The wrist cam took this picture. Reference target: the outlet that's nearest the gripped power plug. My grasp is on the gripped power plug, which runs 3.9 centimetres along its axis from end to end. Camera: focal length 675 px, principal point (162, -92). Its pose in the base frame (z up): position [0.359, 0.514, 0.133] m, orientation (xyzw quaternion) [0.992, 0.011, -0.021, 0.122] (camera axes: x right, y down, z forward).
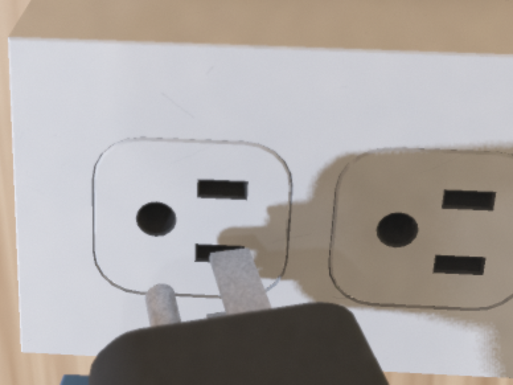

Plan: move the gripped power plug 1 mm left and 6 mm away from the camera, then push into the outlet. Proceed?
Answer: No. That move goes the wrong way. Swing the gripped power plug's rear end 13° left and 5° towards the camera, pivoting on its tip. Move the gripped power plug 1 mm left and 6 mm towards the camera. Then slide it straight in.
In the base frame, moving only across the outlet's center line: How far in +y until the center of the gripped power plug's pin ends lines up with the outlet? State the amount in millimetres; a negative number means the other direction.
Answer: +6
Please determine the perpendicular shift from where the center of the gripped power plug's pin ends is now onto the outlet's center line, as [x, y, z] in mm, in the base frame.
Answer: [-0.9, 5.5, 0.0]
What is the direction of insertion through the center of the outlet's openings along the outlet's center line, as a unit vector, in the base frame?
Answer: [0.00, 0.00, -1.00]
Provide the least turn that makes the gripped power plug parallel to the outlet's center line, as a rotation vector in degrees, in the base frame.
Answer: [-5, -13, 0]
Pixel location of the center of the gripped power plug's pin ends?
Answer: (195, 287)
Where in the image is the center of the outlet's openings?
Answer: (190, 220)
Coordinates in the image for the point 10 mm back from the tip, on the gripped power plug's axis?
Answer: (211, 345)
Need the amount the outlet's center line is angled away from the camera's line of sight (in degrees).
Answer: 39°
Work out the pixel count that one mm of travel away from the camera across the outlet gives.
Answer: 5.1
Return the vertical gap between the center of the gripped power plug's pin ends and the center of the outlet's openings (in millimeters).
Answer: 9 mm
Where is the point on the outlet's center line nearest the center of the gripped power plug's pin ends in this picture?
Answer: (190, 258)
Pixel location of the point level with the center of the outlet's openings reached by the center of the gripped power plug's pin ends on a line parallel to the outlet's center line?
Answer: (195, 248)
